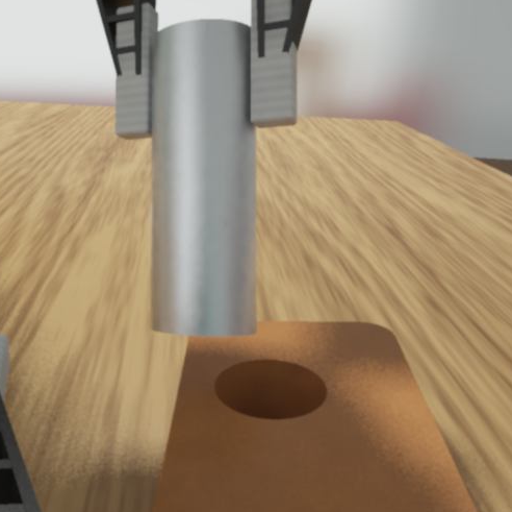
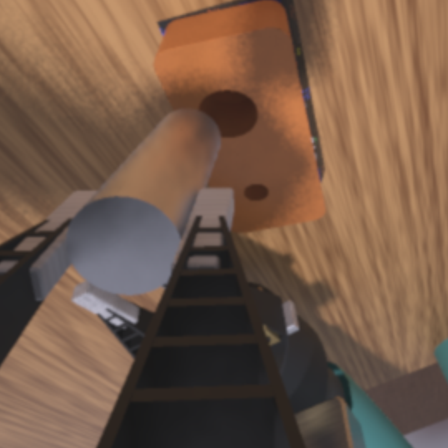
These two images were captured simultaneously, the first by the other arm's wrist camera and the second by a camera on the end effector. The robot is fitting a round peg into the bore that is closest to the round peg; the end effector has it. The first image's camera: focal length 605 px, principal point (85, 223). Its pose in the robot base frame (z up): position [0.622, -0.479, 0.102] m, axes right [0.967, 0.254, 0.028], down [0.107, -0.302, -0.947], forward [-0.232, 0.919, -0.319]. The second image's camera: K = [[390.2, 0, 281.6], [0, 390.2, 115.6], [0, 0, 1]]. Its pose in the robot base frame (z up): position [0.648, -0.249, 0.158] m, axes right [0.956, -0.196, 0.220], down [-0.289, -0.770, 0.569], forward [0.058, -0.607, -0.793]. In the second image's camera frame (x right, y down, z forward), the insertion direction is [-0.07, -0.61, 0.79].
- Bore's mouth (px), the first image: (269, 386)
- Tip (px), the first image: (202, 330)
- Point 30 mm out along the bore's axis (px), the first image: (264, 270)
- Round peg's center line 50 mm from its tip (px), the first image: (203, 127)
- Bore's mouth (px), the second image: (228, 115)
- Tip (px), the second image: (188, 138)
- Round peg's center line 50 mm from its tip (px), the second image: (153, 198)
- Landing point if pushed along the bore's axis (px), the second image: (192, 118)
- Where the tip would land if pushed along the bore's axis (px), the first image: (206, 379)
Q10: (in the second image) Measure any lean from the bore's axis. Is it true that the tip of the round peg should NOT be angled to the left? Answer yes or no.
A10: no
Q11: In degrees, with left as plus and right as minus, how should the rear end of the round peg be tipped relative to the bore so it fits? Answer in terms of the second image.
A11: -6°
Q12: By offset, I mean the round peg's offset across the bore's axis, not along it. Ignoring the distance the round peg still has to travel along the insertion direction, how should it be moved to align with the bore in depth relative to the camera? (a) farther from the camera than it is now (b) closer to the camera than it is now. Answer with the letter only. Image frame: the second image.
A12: b
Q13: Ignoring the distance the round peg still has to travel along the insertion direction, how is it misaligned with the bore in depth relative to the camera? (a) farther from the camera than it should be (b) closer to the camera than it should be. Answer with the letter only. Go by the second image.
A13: a
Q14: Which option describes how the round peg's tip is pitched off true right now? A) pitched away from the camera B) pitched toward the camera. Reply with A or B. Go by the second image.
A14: A
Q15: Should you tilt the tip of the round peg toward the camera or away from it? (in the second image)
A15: toward
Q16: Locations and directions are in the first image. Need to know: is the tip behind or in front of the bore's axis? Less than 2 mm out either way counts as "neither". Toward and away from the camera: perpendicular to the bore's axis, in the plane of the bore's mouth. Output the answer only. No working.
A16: Behind
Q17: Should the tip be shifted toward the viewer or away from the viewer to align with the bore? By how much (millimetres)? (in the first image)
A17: Toward, 3.0 mm
